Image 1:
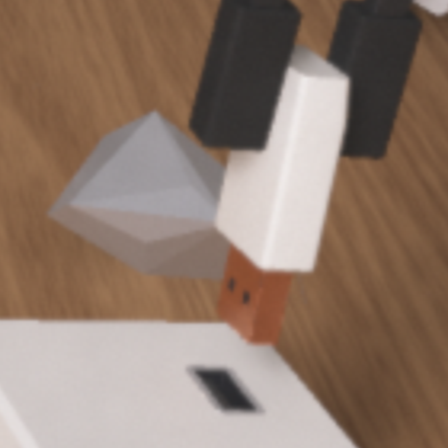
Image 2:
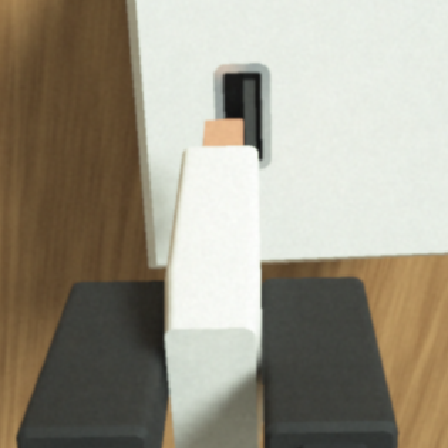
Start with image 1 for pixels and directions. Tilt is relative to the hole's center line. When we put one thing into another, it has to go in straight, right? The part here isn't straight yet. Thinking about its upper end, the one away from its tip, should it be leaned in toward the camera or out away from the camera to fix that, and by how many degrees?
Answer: In toward the camera, 5 degrees.
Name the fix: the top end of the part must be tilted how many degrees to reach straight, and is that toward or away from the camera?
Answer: 5 degrees toward the camera
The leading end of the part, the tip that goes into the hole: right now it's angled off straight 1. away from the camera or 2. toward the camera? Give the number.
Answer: 2
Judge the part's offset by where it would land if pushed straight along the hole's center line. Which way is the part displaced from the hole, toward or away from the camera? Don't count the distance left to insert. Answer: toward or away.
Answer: away
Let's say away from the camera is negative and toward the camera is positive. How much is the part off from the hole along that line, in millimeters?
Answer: -3.4 mm
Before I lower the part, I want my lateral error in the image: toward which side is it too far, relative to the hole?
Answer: The right.
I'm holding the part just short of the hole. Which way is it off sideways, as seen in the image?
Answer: Right.
